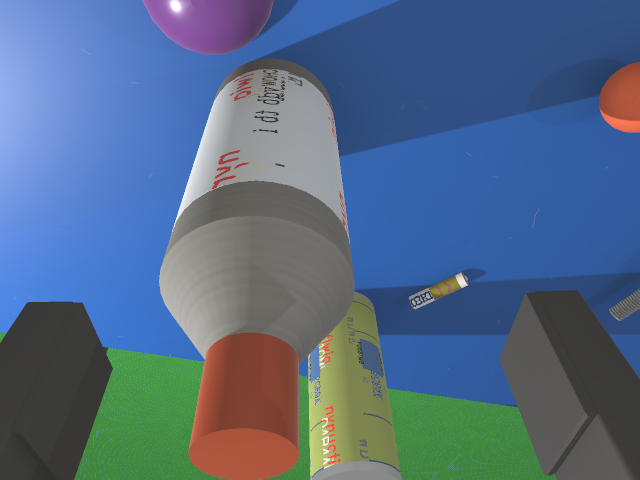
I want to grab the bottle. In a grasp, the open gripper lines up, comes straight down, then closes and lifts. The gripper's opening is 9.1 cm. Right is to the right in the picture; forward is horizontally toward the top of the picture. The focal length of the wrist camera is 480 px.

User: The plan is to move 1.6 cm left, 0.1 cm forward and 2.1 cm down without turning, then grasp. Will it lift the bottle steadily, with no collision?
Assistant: No

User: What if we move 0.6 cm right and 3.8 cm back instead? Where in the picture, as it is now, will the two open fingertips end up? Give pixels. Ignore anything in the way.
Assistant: (164, 425) and (497, 415)

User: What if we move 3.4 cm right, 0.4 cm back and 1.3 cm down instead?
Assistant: (260, 300) and (622, 292)

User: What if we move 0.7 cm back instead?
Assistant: (109, 357) and (502, 347)

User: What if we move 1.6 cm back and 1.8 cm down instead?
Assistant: (138, 318) and (473, 311)

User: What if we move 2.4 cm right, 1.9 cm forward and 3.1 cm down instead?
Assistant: (214, 182) and (583, 176)

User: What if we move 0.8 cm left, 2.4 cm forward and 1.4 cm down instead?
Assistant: (46, 209) and (481, 202)

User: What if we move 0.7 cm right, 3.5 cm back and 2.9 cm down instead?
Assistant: (184, 334) and (473, 327)
